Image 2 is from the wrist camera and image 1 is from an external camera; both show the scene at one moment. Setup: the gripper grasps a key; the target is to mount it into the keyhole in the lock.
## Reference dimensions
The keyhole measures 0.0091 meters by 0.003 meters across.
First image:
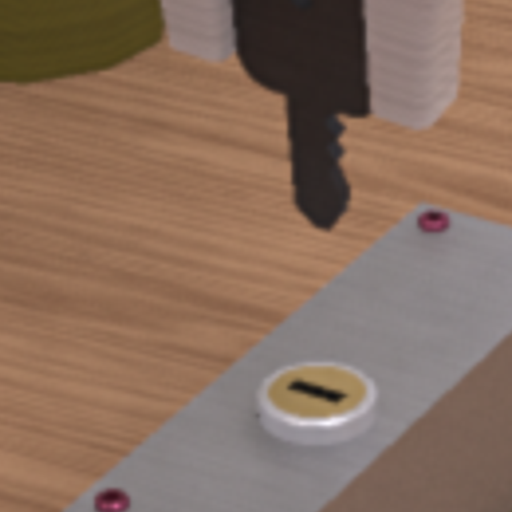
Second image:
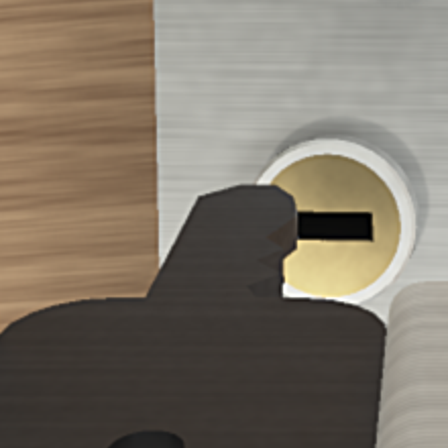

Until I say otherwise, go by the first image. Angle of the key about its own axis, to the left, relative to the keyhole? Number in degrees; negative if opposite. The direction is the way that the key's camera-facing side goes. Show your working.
Across its tip, its midline runs from (318, 221) to (333, 226)
Matched to the keyhole, that would run from (318, 221) to (333, 226)
So it's rolled about 0°
So: 0
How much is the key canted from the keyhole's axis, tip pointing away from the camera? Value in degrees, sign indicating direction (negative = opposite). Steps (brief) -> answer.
Tip at (325, 224)
30 mm back along its center line: (313, 63)
If it were straight, that would be at (319, 42)
The difference has a component of 17.6 px nearer to the camera
At about 3.22 px/mm, that's 17.6 / 3.22 = 5.5 mm
Its rear end leans asin(5.5 / 30) = 11° that way, so its tip points further from the camera
So: 11
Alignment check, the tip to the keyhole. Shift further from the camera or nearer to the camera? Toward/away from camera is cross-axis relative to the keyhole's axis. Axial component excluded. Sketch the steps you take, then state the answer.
The first image: tip at (325, 224), keyhole at (317, 391)
The second image: tip at (259, 199), keyhole at (328, 226)
Let g be the gap along the axis, d the offset away from the first image's camera, and s the offset to the right in the first image
s ≈ 2.2 mm
In the first image it looks 24.8 mm out along the axis: 0.85 g + 0.53 d = 24.8
In the second image it looks -5.8 mm across the axis (right is positive): -0.94 d + 0.33 s = -5.8
Solving: g = 24.8 mm, d = 6.9 mm
So: Nearer
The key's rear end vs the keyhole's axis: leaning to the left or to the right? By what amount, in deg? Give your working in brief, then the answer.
Tip at (325, 224)
30 mm back along its center line: (313, 63)
If it were straight, that would be at (319, 42)
The difference has a component of 7.2 px to the left
At about 6.95 px/mm, that's 7.2 / 6.95 = 1.0 mm
Its rear end leans asin(1.0 / 30) = 2° that way, so its tip points to the right
So: 2° left
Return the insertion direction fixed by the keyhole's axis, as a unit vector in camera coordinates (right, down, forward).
[-0.01, 0.81, 0.59]
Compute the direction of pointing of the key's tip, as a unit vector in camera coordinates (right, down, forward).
[0.01, 0.69, 0.73]
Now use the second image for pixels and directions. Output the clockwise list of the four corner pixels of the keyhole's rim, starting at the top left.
(283, 210), (373, 212), (373, 241), (284, 239)
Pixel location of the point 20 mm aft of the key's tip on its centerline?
(219, 299)
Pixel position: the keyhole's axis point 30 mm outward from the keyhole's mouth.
(269, 298)
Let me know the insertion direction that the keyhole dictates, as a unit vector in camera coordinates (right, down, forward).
[0.07, -0.12, 0.99]
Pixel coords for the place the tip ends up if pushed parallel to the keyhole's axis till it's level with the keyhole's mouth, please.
(310, 157)
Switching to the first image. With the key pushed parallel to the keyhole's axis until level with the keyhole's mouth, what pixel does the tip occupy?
(330, 367)
